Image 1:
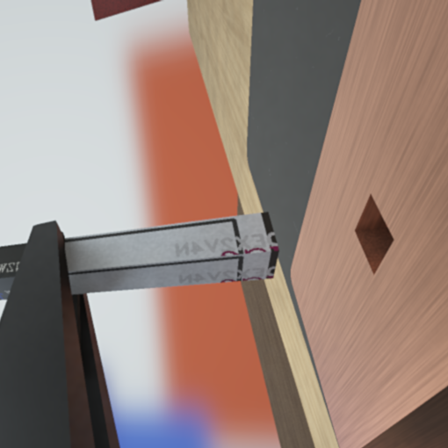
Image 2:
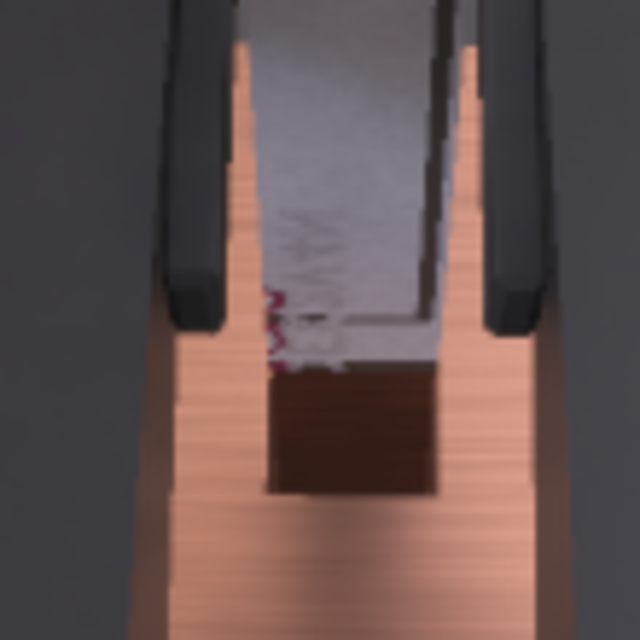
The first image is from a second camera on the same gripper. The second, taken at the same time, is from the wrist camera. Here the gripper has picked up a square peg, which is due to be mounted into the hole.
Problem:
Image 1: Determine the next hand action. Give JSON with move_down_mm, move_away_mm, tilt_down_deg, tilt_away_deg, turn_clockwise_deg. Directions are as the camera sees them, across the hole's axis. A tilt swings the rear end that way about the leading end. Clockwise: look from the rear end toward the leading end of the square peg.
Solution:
{"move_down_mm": 0.0, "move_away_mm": 0.0, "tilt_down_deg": 0, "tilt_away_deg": 0, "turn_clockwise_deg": 0}
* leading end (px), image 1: (270, 245)
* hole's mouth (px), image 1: (372, 234)
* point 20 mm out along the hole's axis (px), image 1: (256, 246)
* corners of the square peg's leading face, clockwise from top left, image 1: (268, 211), (279, 250), (273, 278), (263, 241)
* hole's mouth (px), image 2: (353, 418)
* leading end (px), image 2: (353, 296)
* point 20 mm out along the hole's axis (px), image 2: (354, 274)
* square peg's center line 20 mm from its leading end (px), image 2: (355, 115)
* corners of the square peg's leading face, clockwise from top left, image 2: (272, 224), (435, 225), (438, 371), (268, 370)
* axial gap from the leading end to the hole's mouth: 17.3 mm
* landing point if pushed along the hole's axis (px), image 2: (353, 419)
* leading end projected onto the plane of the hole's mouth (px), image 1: (372, 234)
